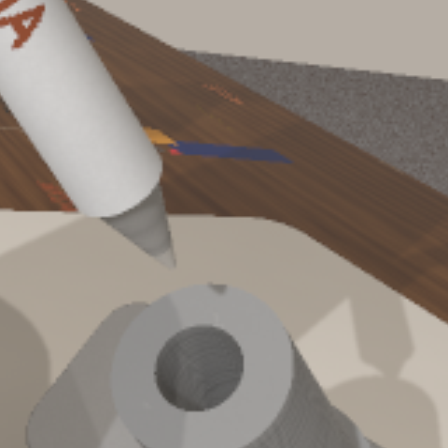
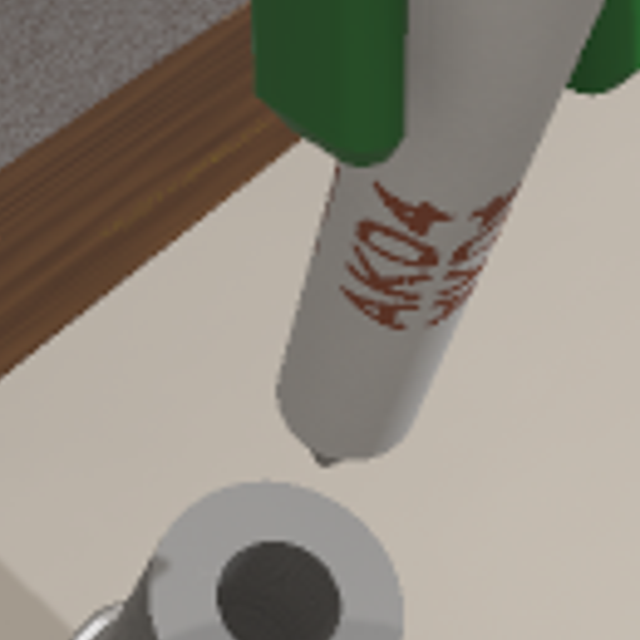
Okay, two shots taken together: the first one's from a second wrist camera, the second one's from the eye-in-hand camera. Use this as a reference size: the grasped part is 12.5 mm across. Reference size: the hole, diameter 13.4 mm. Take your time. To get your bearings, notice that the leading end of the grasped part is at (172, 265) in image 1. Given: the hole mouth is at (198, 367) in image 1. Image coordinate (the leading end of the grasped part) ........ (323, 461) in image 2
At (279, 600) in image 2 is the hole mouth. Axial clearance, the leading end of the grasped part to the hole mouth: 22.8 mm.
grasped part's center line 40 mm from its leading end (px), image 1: (26, 40)
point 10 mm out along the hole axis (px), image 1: (173, 332)
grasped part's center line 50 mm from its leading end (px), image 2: (414, 208)
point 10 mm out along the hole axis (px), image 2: (307, 561)
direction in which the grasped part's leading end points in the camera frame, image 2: [-0.21, 0.42, 0.89]
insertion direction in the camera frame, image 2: [-0.37, 0.49, 0.79]
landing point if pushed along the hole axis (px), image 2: (258, 558)
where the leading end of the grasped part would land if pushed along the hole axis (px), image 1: (229, 351)

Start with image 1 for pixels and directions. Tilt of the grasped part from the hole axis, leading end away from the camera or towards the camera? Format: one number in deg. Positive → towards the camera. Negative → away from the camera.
11

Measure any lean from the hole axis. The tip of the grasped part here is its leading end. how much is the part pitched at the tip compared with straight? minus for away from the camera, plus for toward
+11°

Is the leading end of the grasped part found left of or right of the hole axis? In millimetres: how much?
right, 5.0 mm
